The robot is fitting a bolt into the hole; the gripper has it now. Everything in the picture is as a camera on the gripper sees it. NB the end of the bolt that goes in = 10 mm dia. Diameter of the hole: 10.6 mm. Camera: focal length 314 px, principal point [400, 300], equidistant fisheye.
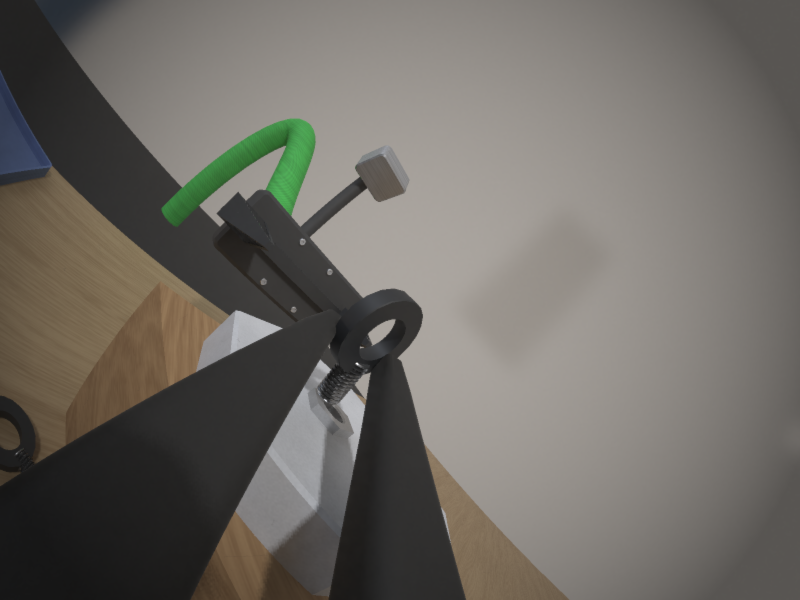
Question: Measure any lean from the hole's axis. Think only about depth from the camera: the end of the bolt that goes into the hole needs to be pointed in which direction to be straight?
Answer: Toward the camera
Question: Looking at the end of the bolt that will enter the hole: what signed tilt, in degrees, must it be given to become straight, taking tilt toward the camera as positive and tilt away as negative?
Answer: 17.3°
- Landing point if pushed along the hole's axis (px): [323, 398]
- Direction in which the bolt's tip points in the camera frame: [-0.63, 0.76, 0.17]
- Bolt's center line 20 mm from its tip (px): [360, 356]
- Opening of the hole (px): [334, 410]
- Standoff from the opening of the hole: 2 mm
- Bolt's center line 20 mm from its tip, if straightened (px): [369, 360]
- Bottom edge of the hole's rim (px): [343, 421]
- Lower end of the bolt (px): [327, 395]
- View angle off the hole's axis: 74.3 degrees
